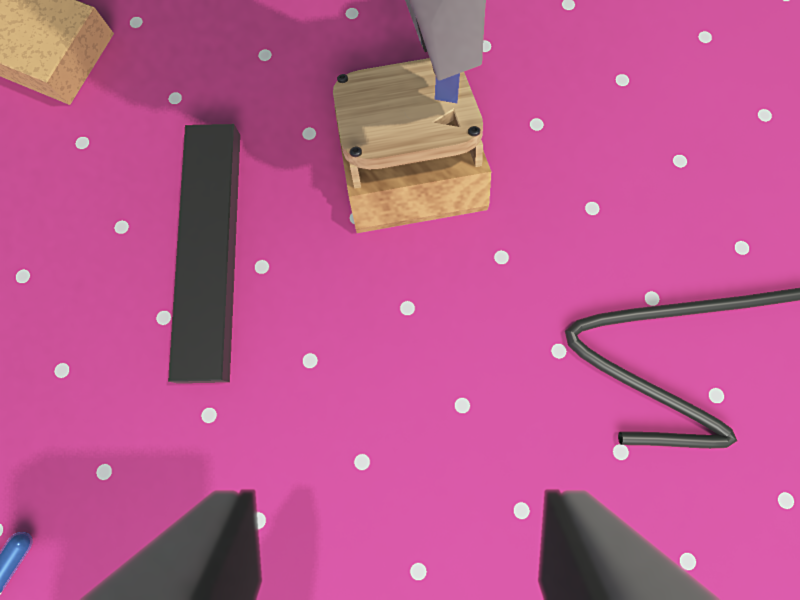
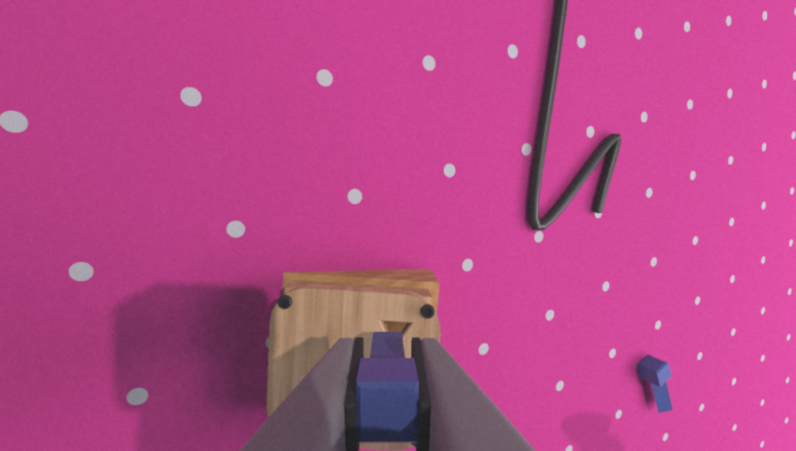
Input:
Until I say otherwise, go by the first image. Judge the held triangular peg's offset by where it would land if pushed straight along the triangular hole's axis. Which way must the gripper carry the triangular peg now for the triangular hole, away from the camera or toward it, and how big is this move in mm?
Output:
Toward the camera, 2.8 mm.

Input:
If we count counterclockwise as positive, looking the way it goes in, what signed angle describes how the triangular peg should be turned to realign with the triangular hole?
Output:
-4°

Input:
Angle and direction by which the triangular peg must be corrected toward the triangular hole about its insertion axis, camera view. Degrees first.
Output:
4° clockwise

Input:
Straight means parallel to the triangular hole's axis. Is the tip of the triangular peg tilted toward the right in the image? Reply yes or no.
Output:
no

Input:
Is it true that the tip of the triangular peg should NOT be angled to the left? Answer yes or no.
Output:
yes

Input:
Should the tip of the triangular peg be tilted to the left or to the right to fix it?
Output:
The tip should be tilted to the right.
